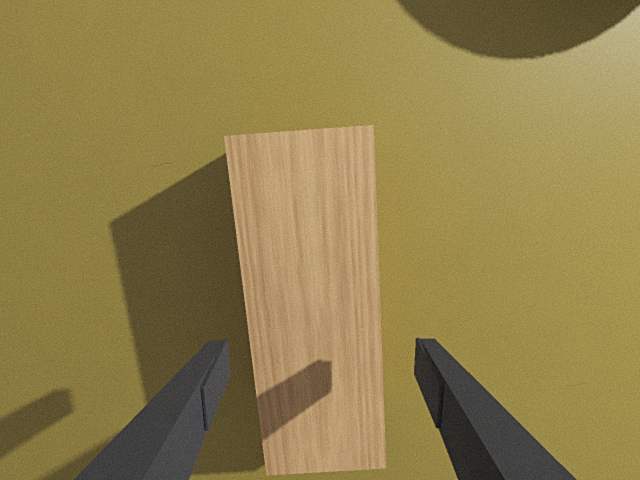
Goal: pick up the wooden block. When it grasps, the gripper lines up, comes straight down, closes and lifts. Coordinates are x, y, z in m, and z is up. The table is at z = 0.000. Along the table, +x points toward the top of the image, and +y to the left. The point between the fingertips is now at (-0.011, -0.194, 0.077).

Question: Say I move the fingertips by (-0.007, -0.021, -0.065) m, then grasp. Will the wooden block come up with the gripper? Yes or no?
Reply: No

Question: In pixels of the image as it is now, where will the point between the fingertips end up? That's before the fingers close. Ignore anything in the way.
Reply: (361, 302)

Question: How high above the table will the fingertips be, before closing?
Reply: 0.013 m

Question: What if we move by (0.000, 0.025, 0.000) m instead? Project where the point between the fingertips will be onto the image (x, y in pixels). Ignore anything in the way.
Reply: (250, 356)

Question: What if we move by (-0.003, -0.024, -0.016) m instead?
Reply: (382, 341)

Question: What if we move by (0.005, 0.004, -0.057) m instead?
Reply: (313, 286)

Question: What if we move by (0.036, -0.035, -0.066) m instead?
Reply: (391, 221)
